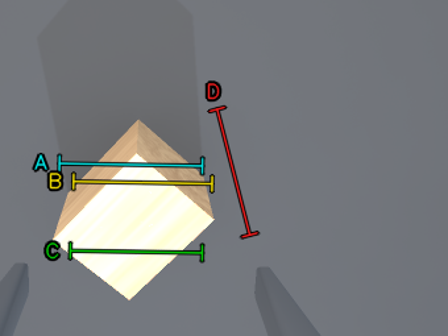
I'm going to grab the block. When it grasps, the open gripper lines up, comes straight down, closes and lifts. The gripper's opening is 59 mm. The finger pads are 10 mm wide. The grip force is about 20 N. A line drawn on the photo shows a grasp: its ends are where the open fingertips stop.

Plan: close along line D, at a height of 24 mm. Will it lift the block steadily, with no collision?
No
